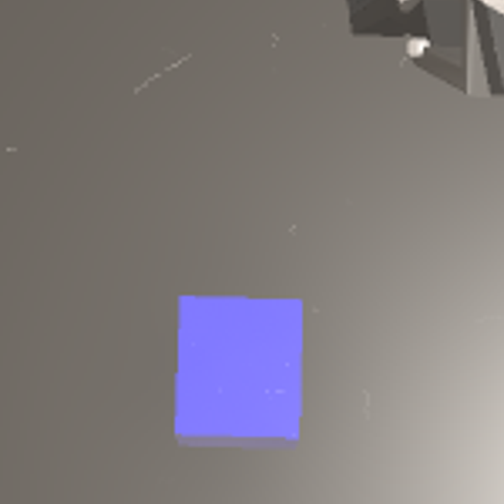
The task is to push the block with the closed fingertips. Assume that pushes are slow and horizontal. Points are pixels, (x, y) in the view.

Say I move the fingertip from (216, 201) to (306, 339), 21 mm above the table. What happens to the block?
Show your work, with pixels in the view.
In the view, it goes mostly down.
The center of mass is at (239, 374).
The push's line passes right of the center of mass.
Pushing down, right of the center of mass, turns it clockwise.
Answer: It slides, and turns clockwise by about 35° (seen from above).
